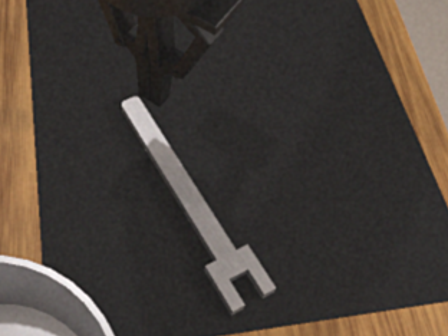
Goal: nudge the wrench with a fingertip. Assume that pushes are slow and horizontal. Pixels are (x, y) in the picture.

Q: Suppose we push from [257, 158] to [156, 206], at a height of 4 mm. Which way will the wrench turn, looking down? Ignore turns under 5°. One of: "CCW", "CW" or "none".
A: CCW

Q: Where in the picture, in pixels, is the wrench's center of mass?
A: [191, 202]

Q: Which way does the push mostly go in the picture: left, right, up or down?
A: left
